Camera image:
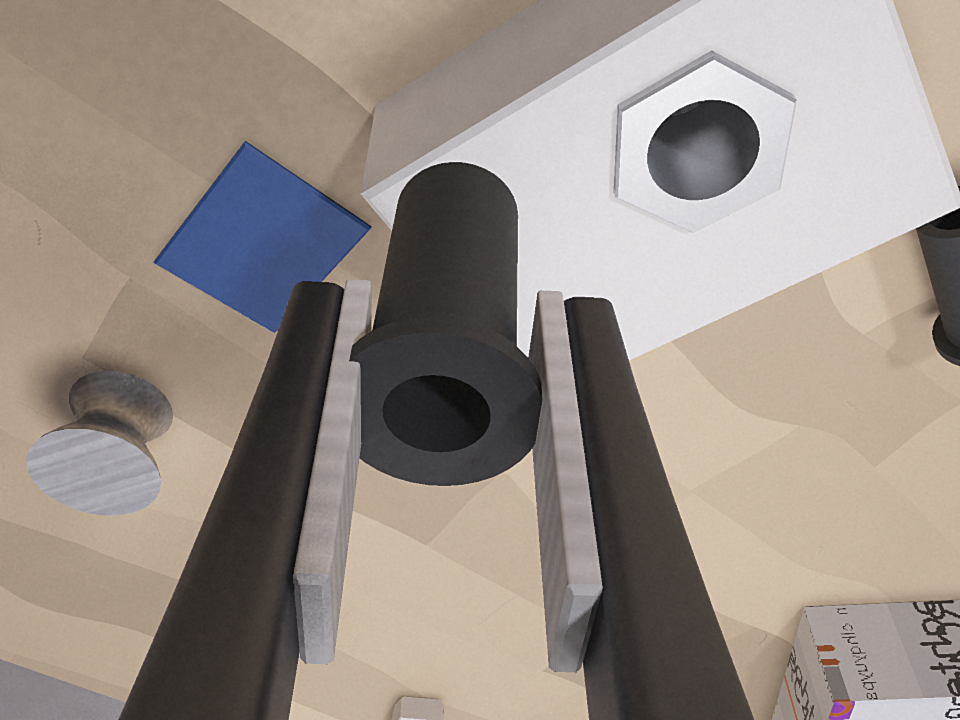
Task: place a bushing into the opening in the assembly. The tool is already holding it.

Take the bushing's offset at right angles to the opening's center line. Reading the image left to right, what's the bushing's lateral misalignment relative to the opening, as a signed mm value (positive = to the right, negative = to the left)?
-30.6 mm
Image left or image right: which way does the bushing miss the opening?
Image left
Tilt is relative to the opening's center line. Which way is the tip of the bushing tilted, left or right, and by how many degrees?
Right, 2 degrees
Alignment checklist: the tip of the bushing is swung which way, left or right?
right
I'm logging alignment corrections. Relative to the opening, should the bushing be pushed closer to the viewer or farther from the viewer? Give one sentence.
It should be pushed farther from the viewer.
